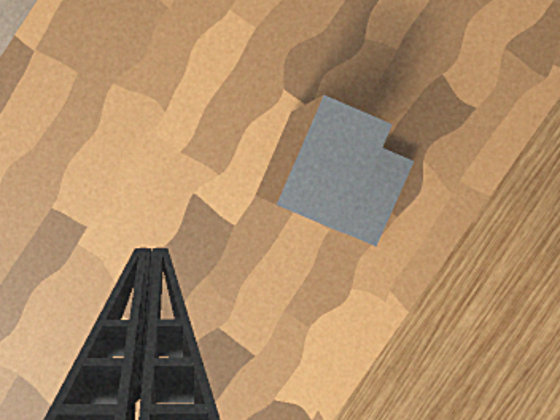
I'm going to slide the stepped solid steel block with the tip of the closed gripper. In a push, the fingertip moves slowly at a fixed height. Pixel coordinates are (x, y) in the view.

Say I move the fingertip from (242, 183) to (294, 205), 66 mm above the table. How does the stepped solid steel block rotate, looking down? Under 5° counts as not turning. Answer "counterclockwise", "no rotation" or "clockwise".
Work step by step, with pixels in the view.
In the view, it goes mostly right.
The center of mass is at (321, 168). Projected to the push's height, it's at (340, 169).
The push's line passes below the center of mass.
Pushing right, below the center of mass, turns it counterclockwise.
Answer: counterclockwise
